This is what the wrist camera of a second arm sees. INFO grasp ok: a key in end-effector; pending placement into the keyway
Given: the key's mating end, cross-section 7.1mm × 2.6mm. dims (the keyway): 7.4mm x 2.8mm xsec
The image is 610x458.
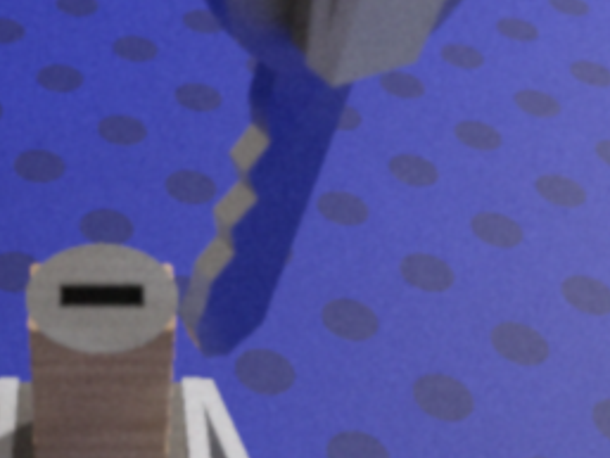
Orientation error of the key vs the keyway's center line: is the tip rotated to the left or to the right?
Left
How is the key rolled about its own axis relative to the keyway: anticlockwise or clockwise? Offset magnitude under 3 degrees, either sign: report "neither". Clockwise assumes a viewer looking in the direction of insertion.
Anticlockwise
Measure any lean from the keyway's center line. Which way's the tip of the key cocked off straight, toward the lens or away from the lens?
Toward
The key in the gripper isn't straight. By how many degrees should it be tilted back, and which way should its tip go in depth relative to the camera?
10.1°, tip away from the camera
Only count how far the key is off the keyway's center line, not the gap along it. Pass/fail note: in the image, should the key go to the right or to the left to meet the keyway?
To the left
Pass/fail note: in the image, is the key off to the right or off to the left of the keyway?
Off to the right
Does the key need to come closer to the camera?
No.
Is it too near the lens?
Yes
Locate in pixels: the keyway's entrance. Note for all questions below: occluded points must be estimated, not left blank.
[101, 295]
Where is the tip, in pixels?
[208, 346]
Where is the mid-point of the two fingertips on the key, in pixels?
[313, 19]
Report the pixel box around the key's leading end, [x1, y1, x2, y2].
[190, 335, 227, 358]
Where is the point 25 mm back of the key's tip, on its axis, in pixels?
[303, 77]
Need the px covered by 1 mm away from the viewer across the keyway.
8.3
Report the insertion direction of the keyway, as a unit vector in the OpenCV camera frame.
[0.00, 0.76, 0.65]
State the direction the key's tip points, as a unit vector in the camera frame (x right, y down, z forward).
[-0.22, 0.83, 0.51]
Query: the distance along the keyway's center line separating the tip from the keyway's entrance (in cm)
0.05 cm
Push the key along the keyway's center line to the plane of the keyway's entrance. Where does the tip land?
[208, 350]
